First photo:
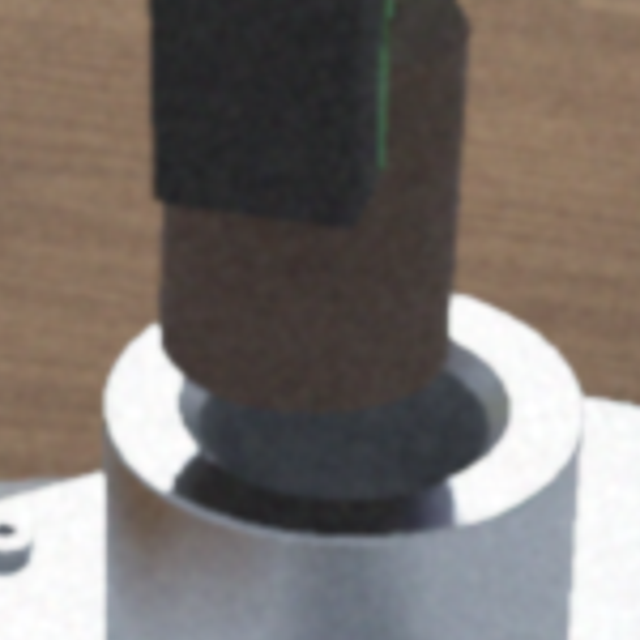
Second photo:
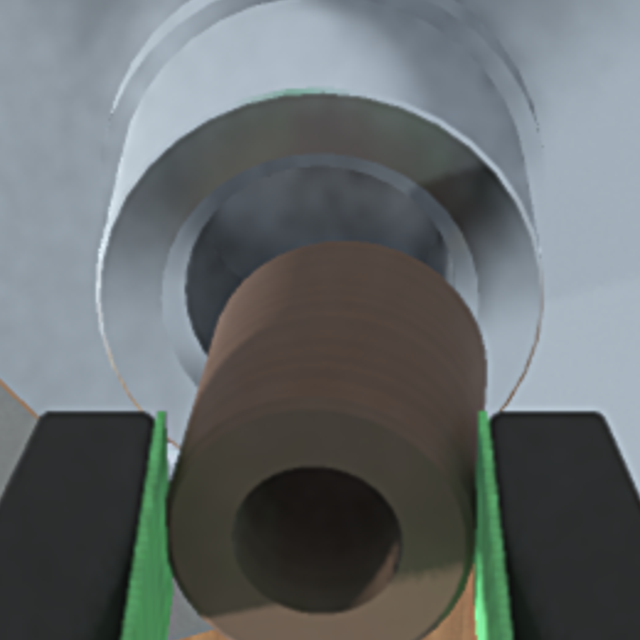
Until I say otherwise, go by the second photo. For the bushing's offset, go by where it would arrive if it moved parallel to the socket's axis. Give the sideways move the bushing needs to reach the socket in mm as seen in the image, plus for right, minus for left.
-3 mm

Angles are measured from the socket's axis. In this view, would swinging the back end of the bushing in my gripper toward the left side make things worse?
Yes

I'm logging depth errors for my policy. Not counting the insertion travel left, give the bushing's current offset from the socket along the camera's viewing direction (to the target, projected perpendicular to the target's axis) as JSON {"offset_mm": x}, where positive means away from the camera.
{"offset_mm": 3}

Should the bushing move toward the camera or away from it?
toward

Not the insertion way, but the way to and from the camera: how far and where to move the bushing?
3 mm closer to the camera
